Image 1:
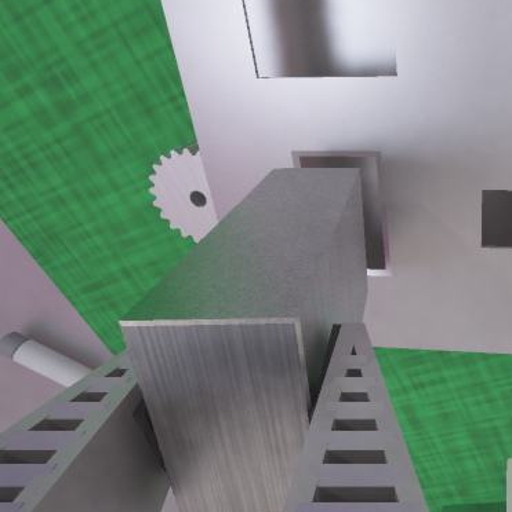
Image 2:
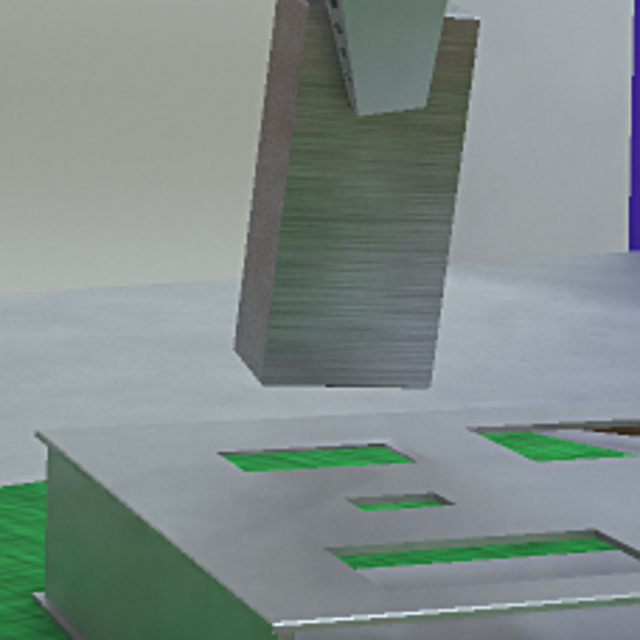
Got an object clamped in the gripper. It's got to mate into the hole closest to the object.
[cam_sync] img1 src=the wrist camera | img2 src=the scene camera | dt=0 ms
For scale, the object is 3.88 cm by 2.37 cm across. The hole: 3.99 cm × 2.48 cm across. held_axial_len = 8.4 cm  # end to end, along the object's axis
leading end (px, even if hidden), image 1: (324, 232)
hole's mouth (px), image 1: (343, 216)
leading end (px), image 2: (331, 370)
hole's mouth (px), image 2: (318, 454)
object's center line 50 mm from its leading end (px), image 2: (359, 151)
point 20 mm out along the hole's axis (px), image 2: (320, 364)
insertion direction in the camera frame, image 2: [-0.02, 1.00, 0.01]
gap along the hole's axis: 19 mm
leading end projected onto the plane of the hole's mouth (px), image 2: (329, 453)
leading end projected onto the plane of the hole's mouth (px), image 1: (342, 209)

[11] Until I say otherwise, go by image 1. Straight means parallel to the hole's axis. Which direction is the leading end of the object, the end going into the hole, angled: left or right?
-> left

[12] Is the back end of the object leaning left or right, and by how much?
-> Right, 10°

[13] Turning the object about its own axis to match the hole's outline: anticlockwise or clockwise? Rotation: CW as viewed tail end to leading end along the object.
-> anticlockwise

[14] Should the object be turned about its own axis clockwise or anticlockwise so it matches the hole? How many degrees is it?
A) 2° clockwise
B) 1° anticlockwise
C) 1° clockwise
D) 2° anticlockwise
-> D

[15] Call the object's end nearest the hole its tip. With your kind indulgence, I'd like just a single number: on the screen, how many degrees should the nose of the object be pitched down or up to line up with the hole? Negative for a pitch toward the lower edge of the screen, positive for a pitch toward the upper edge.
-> +3°

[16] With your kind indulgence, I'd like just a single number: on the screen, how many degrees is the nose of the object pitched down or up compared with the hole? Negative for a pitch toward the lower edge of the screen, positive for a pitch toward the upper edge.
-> -3°

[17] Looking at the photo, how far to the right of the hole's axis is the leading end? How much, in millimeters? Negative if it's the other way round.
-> 0

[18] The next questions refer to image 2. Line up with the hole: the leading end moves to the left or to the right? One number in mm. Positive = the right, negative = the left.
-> -2

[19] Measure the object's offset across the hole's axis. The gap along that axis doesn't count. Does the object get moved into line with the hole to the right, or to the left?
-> left

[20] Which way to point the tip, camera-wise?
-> Toward the camera.
